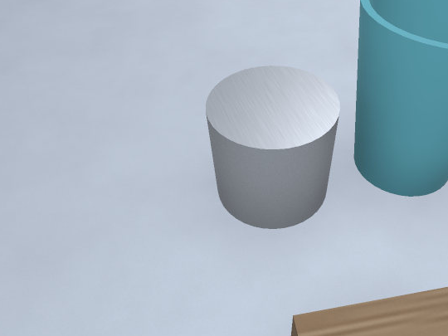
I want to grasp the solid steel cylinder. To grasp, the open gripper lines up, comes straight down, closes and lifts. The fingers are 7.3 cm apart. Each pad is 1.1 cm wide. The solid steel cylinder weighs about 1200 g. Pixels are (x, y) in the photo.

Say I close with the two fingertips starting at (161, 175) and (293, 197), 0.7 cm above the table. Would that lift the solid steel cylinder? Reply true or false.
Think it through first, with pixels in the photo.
Way in: a finger hits the solid steel cylinder at (302, 118).
Answer: false
